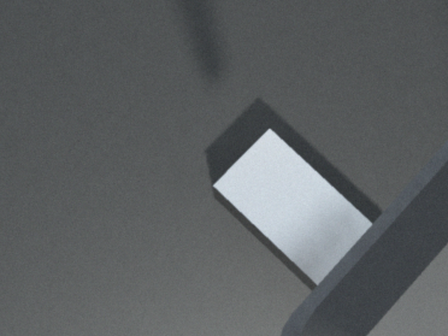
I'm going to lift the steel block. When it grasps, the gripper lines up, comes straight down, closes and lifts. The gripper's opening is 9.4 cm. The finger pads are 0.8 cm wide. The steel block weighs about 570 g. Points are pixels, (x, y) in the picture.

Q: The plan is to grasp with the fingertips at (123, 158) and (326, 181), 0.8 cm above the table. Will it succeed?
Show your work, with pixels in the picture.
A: Way in: clear.
The fingers overlap it by 2.0 cm from their tips.
They meet a corner or a slope.
That's too steep for friction to hold.
Answer: No.
